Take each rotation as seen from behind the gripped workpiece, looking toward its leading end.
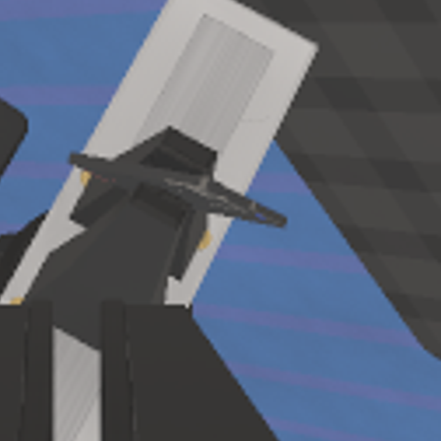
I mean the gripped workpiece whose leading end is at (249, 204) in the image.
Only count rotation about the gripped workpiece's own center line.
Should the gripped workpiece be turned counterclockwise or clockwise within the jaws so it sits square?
Counterclockwise
